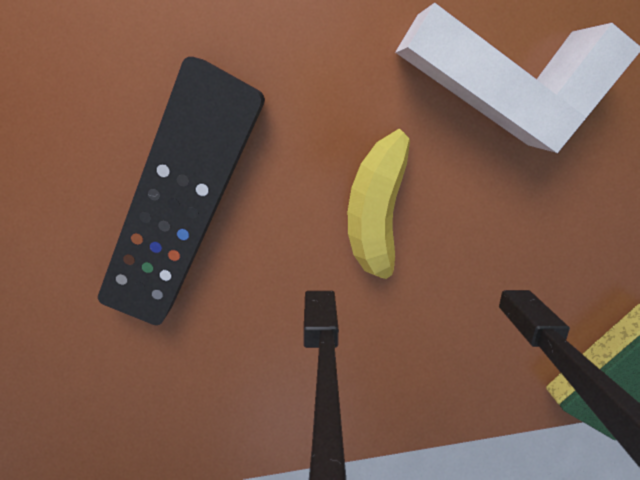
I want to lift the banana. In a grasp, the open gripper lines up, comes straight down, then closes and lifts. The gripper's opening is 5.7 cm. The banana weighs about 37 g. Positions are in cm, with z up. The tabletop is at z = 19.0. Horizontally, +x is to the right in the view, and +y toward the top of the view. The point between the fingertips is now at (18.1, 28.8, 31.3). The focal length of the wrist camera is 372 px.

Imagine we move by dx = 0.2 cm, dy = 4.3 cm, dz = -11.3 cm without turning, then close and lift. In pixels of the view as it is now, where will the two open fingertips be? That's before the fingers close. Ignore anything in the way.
(329, 133) and (427, 133)

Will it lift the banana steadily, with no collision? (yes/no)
no

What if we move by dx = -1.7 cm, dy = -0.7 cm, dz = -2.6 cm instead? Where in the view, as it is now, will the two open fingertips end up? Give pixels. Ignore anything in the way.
(289, 281) and (426, 281)

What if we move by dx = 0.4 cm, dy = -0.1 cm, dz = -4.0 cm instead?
(338, 254) and (465, 254)

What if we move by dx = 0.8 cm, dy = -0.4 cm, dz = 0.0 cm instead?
(357, 309) and (520, 308)

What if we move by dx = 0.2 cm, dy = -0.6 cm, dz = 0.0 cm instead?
(340, 312) and (502, 312)
